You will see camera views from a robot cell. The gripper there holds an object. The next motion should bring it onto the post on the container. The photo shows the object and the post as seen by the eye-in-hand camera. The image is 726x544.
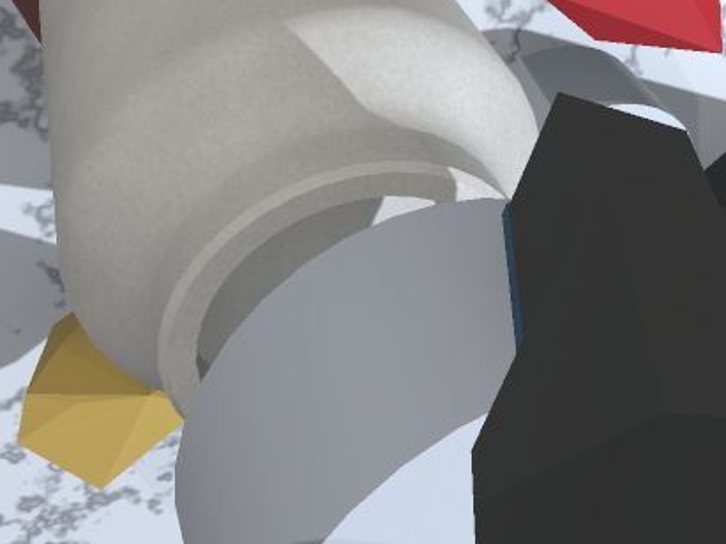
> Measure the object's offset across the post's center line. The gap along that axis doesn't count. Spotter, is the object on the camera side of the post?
Yes

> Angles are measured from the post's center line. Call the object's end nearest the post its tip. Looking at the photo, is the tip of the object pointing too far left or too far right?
It's pointing too far left.

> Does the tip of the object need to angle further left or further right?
Further right

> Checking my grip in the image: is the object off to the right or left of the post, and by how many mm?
Right, 4.3 mm

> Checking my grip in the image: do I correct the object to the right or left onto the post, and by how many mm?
Left, 4.3 mm

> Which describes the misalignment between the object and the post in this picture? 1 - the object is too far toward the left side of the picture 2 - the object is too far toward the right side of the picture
2

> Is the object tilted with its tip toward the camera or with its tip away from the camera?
It's tilted 7° with its tip away from the camera.

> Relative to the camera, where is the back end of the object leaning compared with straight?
Toward the camera
